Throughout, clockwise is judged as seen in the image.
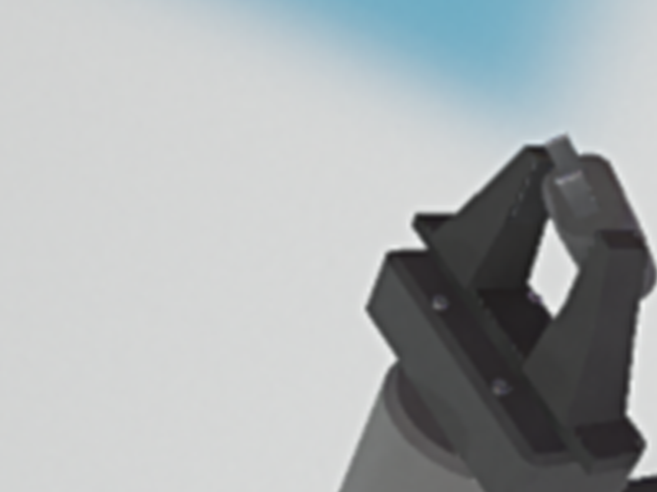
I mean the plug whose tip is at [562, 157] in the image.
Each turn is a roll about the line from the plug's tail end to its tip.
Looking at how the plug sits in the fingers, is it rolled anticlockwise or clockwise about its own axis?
Clockwise
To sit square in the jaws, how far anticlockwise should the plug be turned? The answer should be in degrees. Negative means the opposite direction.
16
